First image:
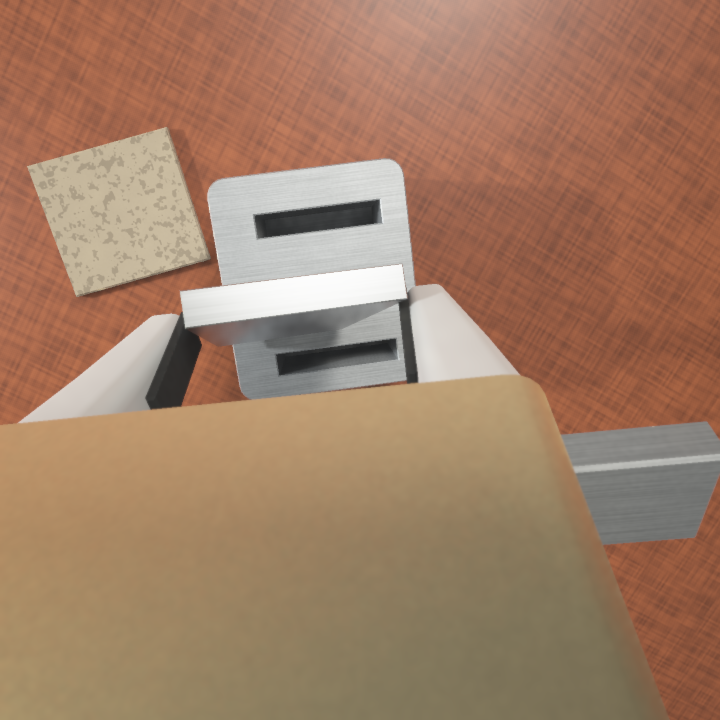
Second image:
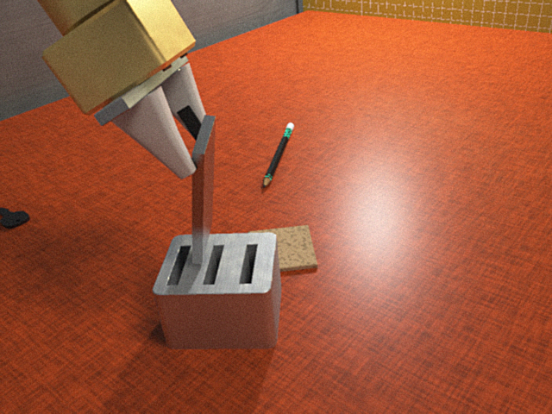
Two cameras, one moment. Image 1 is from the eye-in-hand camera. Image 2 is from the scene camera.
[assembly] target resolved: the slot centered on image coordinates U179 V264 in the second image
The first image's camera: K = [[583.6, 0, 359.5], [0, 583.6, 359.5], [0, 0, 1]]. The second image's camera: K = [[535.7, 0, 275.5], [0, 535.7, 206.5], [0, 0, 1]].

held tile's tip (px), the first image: [279, 327]
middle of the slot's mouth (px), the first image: [337, 357]
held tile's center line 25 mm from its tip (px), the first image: [282, 321]
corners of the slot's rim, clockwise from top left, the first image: [275, 354], [395, 338], [398, 359], [279, 375]
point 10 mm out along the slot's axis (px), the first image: [338, 363]
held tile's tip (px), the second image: [202, 242]
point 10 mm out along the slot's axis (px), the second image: [176, 251]
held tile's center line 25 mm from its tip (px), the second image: [203, 212]
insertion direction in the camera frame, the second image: [0.08, 0.85, 0.52]
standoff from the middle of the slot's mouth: 4 mm
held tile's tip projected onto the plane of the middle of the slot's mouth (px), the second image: [203, 247]
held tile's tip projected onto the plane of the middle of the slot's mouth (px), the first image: [280, 326]
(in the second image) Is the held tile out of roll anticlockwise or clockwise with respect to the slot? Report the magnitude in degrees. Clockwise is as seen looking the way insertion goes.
0°
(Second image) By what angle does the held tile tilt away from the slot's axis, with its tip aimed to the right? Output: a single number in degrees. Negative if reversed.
-8
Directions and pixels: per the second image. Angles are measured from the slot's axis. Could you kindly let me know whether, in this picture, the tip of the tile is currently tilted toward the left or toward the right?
The tip is tilted toward the left.
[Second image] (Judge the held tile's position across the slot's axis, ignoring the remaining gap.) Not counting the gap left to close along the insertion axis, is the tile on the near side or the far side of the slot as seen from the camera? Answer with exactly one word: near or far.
far
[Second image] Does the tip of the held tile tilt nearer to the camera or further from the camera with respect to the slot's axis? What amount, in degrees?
11° further
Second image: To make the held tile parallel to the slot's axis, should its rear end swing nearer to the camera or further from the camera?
further
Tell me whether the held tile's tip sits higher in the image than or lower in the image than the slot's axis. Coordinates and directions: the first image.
higher
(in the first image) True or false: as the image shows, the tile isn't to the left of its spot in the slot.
False
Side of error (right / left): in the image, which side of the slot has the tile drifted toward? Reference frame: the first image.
Left
